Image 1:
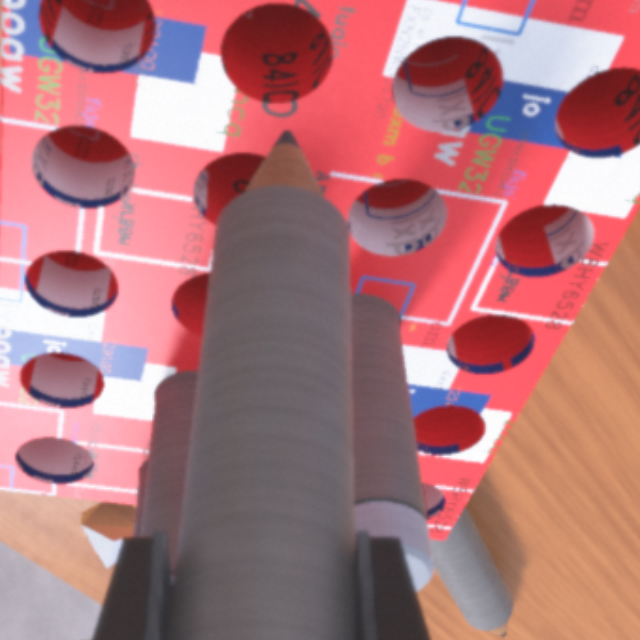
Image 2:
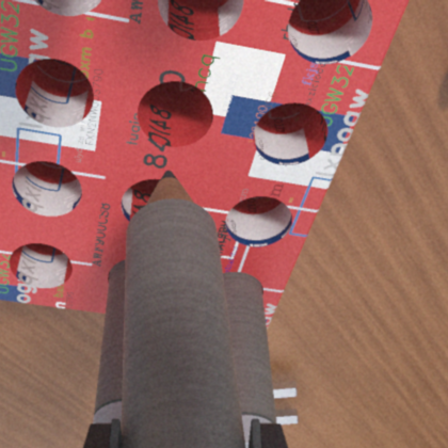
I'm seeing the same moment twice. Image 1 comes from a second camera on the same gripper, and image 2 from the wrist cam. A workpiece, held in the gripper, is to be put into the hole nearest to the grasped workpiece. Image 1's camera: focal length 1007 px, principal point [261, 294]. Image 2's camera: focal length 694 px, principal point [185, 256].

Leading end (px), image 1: [287, 134]
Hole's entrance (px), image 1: [276, 55]
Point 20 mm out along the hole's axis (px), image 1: [278, 120]
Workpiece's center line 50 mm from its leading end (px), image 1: [274, 392]
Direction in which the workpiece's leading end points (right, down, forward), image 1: [0.05, -0.73, 0.69]
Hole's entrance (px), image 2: [175, 115]
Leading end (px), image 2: [168, 173]
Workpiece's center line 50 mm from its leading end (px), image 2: [176, 331]
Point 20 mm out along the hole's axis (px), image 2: [174, 161]
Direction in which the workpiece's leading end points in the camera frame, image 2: [-0.05, -0.65, 0.76]
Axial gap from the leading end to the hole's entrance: 24.3 mm
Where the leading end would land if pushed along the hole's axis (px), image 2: [170, 116]
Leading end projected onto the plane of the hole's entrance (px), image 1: [284, 53]
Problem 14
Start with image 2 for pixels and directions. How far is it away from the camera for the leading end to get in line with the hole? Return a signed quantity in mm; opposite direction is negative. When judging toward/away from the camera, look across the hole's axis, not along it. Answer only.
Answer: -0.4
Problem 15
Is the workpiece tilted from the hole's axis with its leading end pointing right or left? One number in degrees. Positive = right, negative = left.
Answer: -2.7
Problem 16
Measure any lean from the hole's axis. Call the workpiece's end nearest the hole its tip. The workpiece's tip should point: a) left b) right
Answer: b
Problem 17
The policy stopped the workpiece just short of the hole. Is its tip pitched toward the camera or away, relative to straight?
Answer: Its tip is pitched away from the camera.
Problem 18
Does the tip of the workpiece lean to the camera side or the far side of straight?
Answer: It leans to the far side, by 3.2°.
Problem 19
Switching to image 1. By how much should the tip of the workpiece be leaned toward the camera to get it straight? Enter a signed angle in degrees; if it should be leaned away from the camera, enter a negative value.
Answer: -3.0°
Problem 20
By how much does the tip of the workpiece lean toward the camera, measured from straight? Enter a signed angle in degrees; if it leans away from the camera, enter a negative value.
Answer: 3.0°
